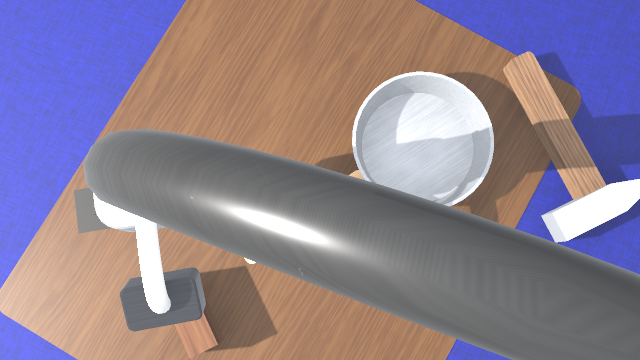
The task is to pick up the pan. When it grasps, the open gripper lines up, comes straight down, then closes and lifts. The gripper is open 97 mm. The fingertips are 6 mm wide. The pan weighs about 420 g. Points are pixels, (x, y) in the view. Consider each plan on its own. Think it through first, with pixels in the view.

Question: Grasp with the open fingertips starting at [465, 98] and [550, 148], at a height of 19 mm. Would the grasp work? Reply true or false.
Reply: Way in: a finger hits the pan at [469, 95].
Answer: false

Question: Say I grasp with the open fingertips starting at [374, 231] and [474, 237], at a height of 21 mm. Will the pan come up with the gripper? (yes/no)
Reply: Way in: clear.
Between the pads: nothing. They close 19 mm to the side of it.
Answer: no
